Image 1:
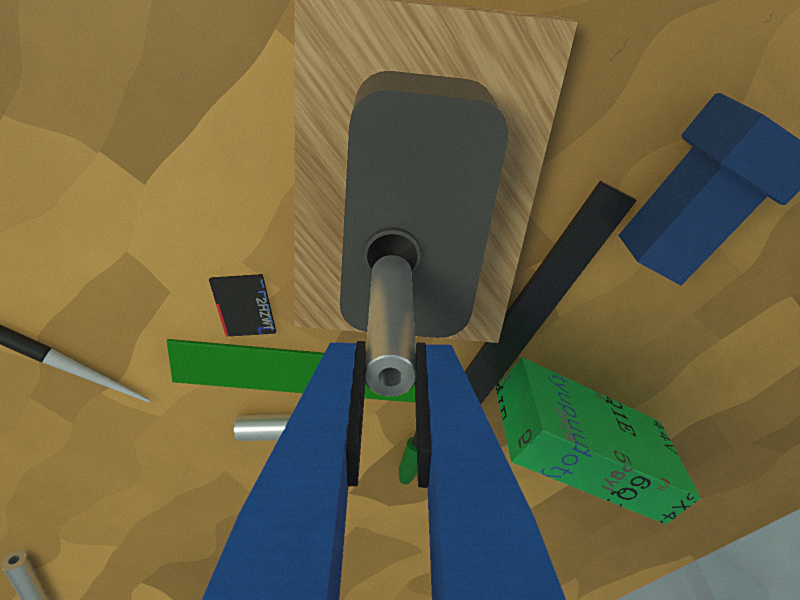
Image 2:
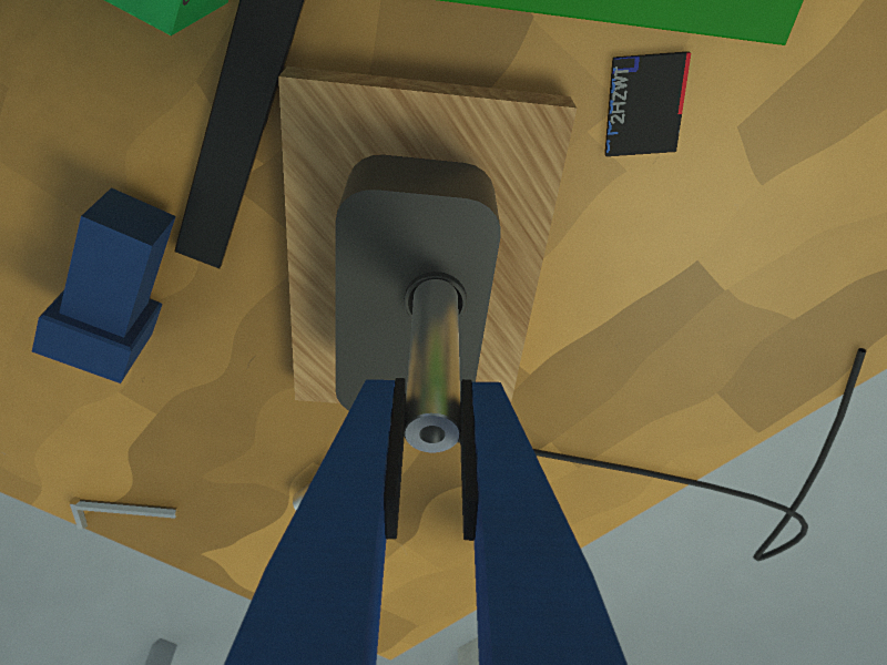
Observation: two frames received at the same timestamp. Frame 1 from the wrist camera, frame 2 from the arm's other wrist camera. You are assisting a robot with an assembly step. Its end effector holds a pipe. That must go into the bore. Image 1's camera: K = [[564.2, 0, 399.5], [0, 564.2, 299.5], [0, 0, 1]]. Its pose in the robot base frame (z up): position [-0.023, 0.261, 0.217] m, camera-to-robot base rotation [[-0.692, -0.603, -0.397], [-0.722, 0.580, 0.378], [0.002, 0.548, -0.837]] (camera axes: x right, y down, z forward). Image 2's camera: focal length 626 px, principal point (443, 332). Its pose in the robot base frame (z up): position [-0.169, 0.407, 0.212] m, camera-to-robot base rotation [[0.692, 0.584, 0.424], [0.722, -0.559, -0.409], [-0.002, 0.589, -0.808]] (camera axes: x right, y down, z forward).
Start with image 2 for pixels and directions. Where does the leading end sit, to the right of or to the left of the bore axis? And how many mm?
0.0 mm

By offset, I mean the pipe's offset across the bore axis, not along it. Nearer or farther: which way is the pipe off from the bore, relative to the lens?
Nearer

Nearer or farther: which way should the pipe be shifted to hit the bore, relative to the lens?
Farther

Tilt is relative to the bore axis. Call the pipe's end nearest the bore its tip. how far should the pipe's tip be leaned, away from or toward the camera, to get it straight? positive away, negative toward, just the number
+2°
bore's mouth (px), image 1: (392, 256)
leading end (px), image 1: (391, 273)
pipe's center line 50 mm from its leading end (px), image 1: (390, 360)
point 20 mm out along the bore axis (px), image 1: (391, 287)
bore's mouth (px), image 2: (435, 303)
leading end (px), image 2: (435, 297)
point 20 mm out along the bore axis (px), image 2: (434, 340)
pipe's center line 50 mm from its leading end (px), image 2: (432, 412)
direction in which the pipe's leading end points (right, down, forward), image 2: [0.00, -0.62, 0.79]
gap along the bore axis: 3.5 mm
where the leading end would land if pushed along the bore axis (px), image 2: (435, 291)
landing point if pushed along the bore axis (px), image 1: (391, 268)
